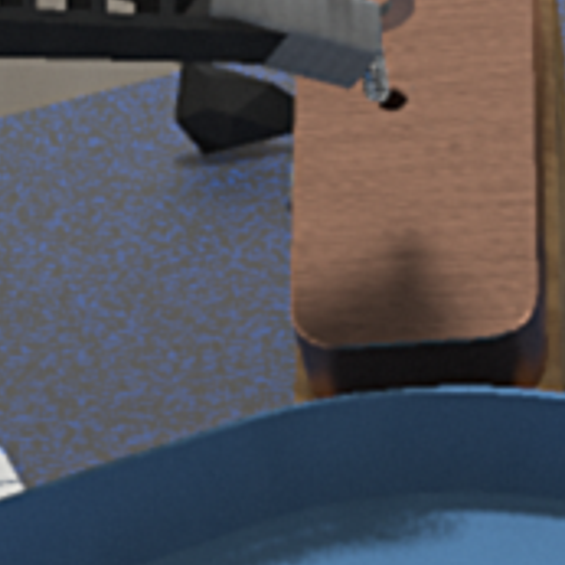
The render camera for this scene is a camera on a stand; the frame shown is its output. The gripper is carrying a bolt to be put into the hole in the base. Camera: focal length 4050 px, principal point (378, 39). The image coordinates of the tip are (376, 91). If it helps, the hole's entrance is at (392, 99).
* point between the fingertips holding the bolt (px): (363, 12)
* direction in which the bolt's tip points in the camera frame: [0.09, 0.58, 0.81]
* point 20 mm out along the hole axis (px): (376, 23)
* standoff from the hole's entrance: 20.4 mm
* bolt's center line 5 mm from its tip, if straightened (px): (372, 72)
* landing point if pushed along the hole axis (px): (392, 168)
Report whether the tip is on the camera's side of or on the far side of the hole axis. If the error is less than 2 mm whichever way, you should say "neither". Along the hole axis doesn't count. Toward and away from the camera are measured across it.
camera's side
